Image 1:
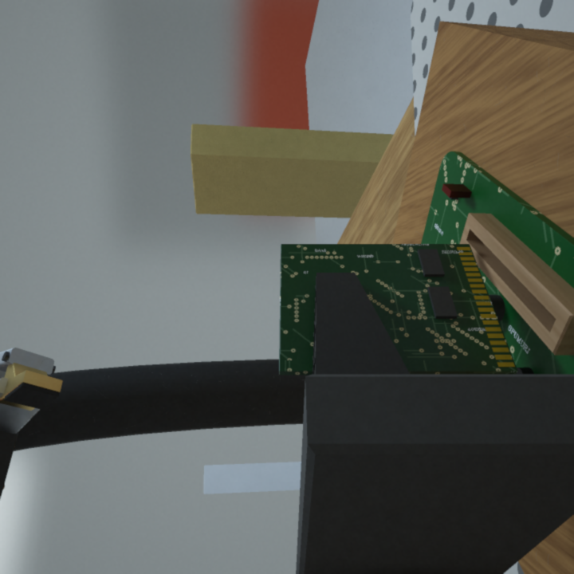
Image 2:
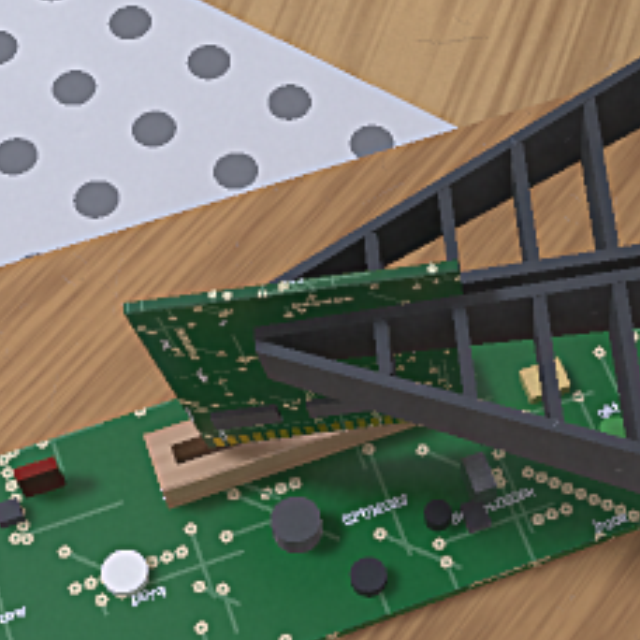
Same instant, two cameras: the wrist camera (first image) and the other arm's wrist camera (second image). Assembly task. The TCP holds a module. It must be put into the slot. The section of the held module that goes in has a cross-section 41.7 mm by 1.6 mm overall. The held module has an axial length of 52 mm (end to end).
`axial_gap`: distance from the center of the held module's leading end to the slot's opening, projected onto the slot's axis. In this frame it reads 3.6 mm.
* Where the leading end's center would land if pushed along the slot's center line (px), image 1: [503, 302]
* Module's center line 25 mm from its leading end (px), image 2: [321, 366]
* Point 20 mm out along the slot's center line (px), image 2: [298, 350]
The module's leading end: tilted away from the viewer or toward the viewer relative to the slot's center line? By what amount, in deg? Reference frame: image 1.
7.5 degrees toward
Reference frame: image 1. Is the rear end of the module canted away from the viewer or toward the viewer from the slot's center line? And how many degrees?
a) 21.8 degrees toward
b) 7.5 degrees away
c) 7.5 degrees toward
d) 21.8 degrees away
b
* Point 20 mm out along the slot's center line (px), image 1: [427, 272]
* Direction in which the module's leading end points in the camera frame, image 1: [1.00, 0.00, 0.00]
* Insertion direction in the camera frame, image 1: [0.99, 0.01, 0.13]
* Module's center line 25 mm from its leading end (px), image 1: [389, 302]
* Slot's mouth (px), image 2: [307, 411]
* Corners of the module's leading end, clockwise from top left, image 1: [470, 244], [518, 370], [515, 374], [468, 248]
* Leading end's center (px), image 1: [490, 302]
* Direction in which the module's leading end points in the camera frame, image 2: [0.04, 0.32, 0.95]
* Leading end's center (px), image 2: [342, 426]
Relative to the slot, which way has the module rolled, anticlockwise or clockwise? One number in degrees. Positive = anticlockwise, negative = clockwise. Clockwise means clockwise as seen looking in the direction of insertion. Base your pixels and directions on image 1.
-14.4
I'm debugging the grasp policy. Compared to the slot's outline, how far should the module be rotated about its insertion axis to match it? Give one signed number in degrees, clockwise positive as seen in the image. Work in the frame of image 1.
-14.4°
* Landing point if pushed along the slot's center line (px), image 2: [343, 436]
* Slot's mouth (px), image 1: [504, 273]
